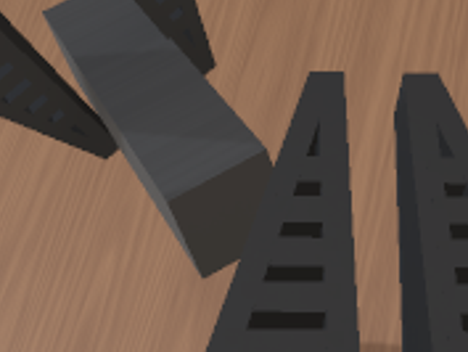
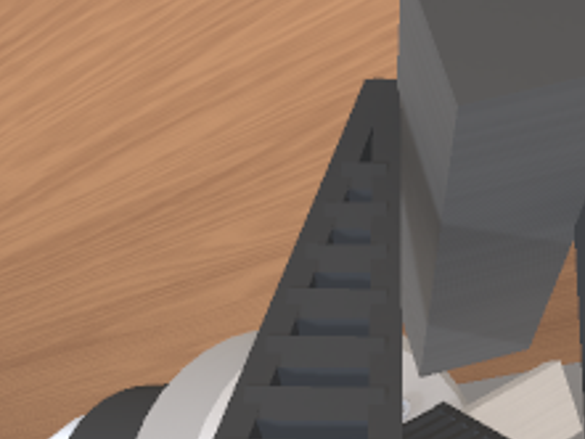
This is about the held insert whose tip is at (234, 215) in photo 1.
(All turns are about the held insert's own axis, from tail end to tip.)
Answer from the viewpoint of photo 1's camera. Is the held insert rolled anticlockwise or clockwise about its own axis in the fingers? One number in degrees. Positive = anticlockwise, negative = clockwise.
-16
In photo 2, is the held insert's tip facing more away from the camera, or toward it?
away
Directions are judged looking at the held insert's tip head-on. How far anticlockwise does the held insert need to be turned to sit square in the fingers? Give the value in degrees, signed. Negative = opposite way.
16
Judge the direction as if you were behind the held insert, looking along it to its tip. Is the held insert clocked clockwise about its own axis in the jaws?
no
